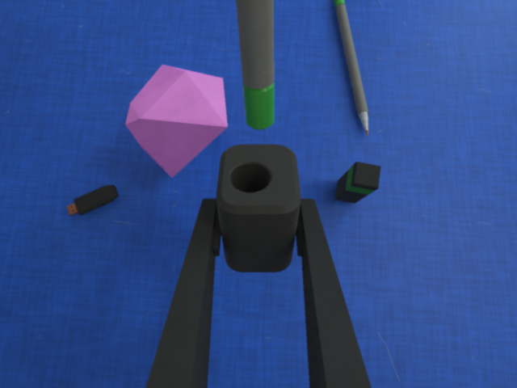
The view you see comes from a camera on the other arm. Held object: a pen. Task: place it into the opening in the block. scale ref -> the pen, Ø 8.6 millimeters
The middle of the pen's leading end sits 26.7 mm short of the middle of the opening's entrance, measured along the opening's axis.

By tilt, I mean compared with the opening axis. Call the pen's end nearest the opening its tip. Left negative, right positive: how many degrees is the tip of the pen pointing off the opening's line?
2°

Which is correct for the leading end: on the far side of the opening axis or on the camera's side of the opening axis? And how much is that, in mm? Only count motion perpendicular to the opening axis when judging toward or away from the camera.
3.8 mm to the camera's side

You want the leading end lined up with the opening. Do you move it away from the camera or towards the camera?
away

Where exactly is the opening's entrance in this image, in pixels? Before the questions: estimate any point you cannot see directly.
[250, 176]

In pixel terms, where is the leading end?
[260, 123]

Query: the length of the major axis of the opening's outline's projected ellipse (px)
41

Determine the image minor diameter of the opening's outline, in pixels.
29

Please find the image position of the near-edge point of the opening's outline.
[250, 191]

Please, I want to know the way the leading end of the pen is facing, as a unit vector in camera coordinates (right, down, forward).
[0.04, 0.67, 0.74]

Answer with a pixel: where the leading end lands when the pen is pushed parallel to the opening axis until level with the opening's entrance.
[259, 183]
